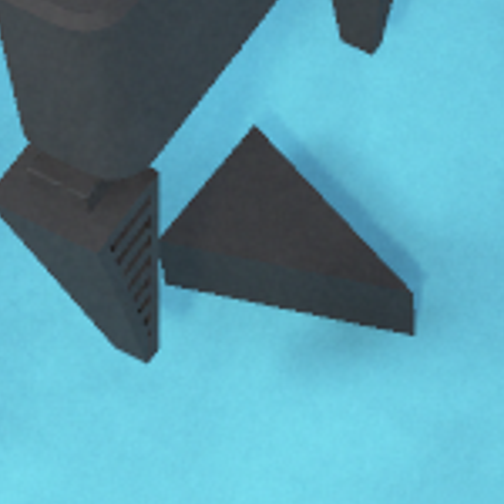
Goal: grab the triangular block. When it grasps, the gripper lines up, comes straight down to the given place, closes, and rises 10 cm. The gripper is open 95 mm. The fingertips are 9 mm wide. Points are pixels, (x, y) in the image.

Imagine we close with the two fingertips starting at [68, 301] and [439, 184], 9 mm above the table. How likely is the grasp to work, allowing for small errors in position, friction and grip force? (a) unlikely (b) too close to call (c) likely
c
